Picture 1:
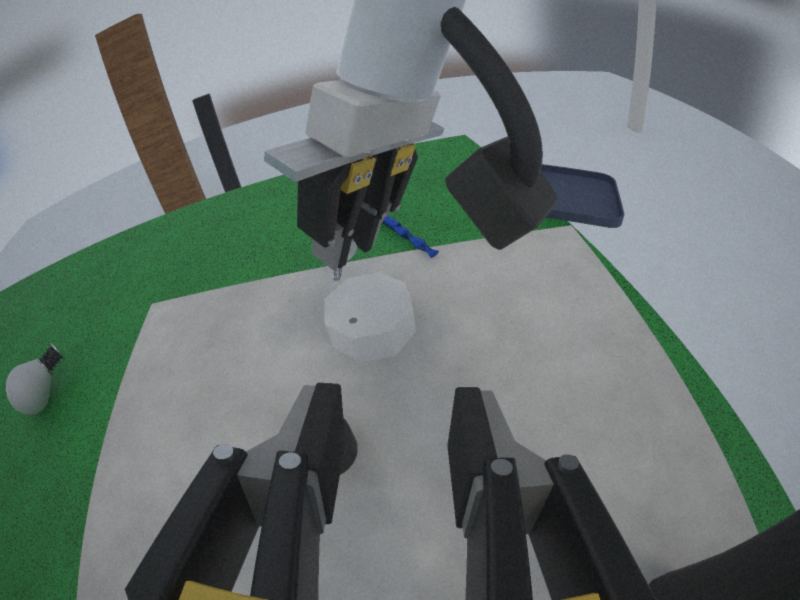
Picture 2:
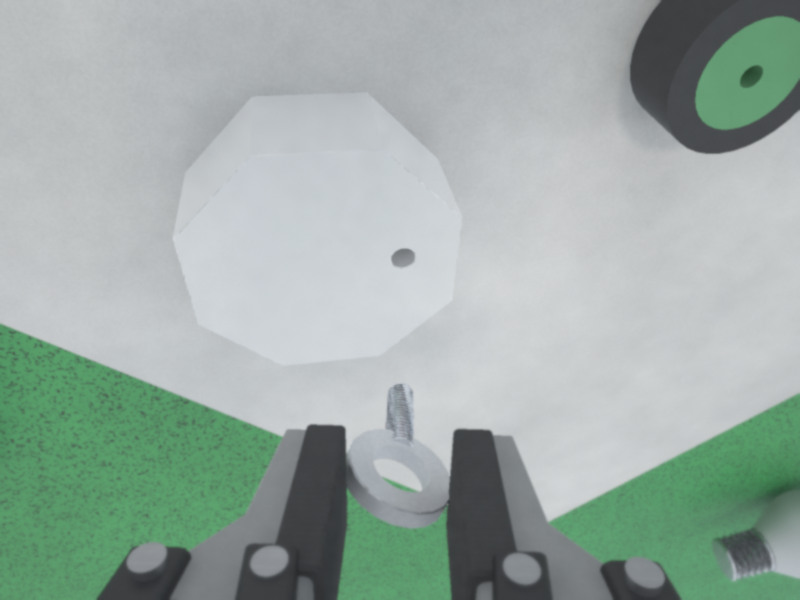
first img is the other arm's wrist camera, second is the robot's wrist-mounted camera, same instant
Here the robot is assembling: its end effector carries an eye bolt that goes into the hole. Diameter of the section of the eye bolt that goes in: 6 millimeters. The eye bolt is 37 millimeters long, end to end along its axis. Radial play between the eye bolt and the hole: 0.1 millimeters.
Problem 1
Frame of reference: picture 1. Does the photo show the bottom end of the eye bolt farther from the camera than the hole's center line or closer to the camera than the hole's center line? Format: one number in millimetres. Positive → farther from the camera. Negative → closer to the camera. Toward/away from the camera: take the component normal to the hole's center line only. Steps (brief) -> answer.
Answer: Picture 1: tip at (336, 278), hole at (353, 320)
Picture 2: tip at (400, 393), hole at (403, 258)
Let g be the gap along the axis, d the offset away from picture 1's camera, and s the offset to the right in picture 1
s ≈ -3.1 mm
In picture 1 it looks 32.0 mm out along the axis: 0.7 g + 0.71 d + 0.01 s = 32.0
In picture 2 it looks -8.6 mm across the axis (right is positive): -0.77 d - 0.64 s = -8.6
Solving: g = 31.8 mm, d = 13.7 mm
Answer: 13.7
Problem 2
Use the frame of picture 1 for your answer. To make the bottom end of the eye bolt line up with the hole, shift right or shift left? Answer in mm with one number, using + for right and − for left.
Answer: 3.1
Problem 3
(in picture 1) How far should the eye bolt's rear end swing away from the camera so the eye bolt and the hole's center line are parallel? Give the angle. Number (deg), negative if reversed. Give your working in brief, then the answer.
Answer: Tip at (336, 278)
10 mm back along its center line: (338, 268)
If it were straight, that would be at (333, 267)
The difference has a component of 1.3 px closer to the camera
At about 0.87 px/mm, that's 1.3 / 0.87 = 1.5 mm
Its rear end leans asin(1.5 / 10) = 9° that way, so its tip points farther from the camera
Answer: 9
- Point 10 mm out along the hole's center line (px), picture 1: (350, 311)
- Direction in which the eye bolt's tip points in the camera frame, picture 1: [-0.26, 0.66, 0.70]
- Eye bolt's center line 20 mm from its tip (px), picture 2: (398, 451)
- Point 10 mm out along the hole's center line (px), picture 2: (410, 285)
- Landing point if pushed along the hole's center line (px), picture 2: (380, 297)
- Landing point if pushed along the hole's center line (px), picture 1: (345, 309)
